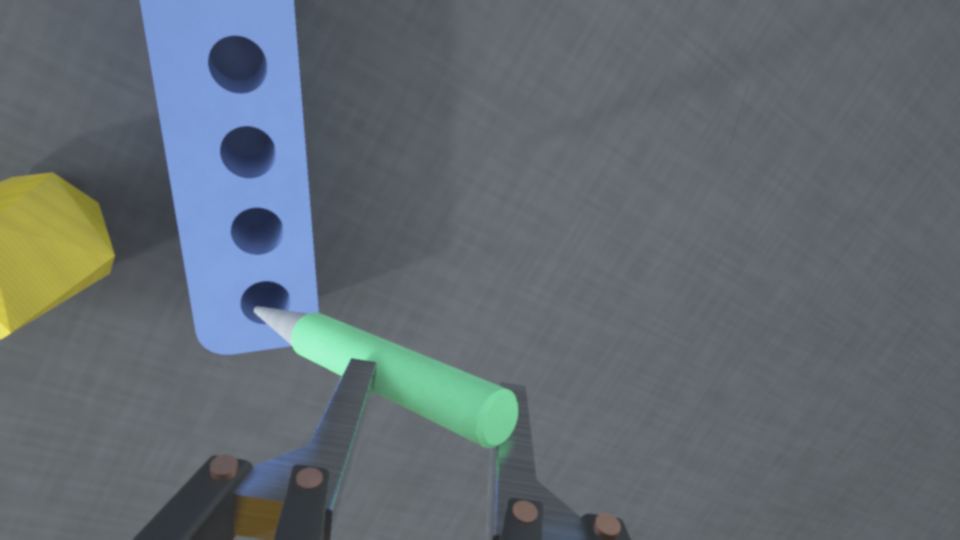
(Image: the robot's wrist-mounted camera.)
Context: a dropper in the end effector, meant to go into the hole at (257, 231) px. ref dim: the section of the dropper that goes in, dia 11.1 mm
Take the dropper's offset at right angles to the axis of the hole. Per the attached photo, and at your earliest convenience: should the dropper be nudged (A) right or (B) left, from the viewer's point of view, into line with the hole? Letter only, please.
A
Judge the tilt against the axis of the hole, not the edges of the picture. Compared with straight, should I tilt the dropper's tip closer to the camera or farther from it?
Closer to the camera.
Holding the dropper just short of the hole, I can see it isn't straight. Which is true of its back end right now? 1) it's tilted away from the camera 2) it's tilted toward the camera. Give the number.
2
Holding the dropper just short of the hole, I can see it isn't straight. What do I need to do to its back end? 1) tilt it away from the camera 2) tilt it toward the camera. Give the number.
1
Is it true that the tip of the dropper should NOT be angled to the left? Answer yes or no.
yes
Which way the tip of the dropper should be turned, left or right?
It should be turned to the right.
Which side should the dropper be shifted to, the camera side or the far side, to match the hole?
The camera side, 16.5 mm.
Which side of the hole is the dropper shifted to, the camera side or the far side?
The far side, 16.5 mm.
